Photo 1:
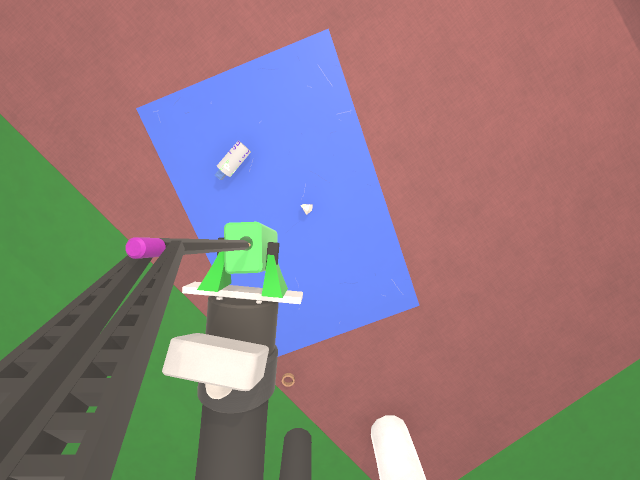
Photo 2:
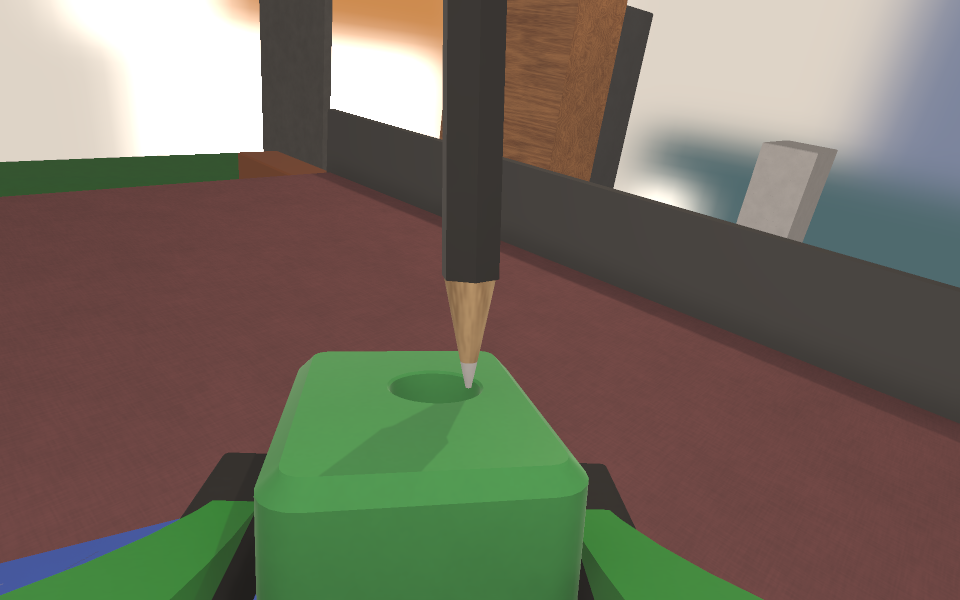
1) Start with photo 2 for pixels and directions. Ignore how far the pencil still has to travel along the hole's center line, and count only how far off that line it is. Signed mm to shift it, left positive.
4.4 mm
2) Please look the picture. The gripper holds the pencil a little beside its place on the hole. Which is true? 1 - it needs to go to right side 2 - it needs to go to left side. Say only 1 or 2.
2
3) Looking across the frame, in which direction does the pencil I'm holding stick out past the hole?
To the right.
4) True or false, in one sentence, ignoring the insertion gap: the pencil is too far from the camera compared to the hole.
False, it is not too far from the camera.
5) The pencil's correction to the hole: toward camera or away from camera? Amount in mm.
Away from camera, 0.6 mm.
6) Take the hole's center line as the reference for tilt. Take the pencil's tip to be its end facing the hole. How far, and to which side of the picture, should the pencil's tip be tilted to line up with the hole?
2° to the left
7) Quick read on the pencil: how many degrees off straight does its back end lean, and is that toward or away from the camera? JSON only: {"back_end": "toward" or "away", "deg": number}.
{"back_end": "toward", "deg": 3}
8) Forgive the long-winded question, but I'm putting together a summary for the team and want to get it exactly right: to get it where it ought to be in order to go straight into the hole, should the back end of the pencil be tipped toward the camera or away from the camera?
Away
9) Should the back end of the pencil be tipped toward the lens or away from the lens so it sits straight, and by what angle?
Away from the lens, 3°
